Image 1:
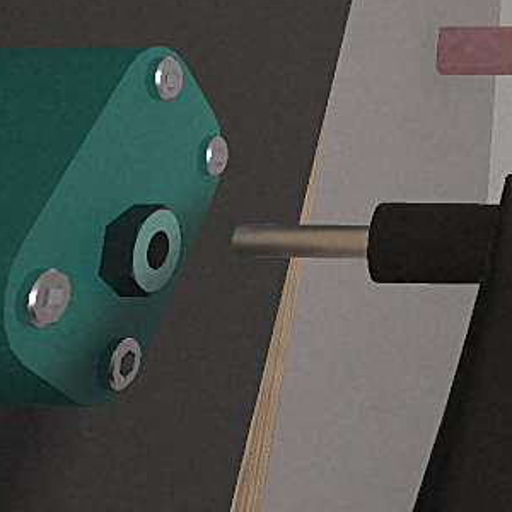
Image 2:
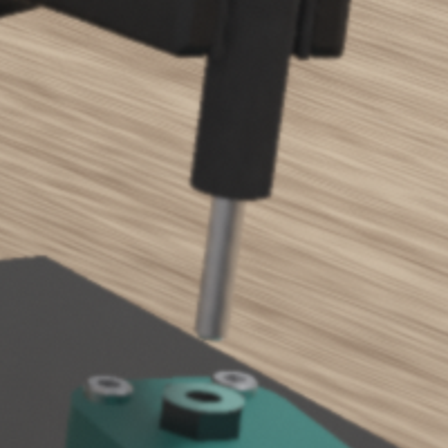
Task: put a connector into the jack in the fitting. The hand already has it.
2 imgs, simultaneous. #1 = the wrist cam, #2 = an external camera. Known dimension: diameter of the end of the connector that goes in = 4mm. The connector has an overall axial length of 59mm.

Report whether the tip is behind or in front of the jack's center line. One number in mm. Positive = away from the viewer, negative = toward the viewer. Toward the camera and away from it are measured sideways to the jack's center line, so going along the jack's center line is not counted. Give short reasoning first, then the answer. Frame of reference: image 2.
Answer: Image 2: tip at (210,337), jack at (203,397)
Image 1: tip at (235,240), jack at (157,250)
Let g be the gap along the axis, d the offset away from image 2's camera, and s the offset to the right in image 2
s ≈ -0.2 mm
In image 2 it looks 6.9 mm out along the axis: 0.95 g + 0.32 d = 6.9
In image 1 it looks 8.3 mm out along the axis: 0.86 g - 0.42 d - 0.27 s = 8.3
Solving: g = 8.2 mm, d = -2.8 mm
Answer: -2.8
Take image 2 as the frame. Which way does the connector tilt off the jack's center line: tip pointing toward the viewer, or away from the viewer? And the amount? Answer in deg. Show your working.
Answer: Tip at (210,337)
30 mm back along its center line: (244,88)
If it were straight, that would be at (243,88)
The difference has a component of 0.5 px away from the viewer
At about 2.23 px/mm, that's 0.5 / 2.23 = 0.2 mm
Its rear end leans asin(0.2 / 30) = 0° that way
Answer: 0°
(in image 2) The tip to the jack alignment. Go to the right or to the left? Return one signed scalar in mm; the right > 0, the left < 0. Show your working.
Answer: Tip at (210,337), jack at (203,397)
Gap along the axis ≈ 8.2 mm
Pushed straight in, it lands at (201,404)
Its miss has a component of 1.4 px to the left
Scale that way ≈ 8.59 px/mm
Offset = 1.4 / 8.59 = 0.2 mm
Answer: 0.2
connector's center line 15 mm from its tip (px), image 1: (355,241)
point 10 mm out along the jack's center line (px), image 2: (214,316)
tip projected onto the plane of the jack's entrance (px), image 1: (170,239)
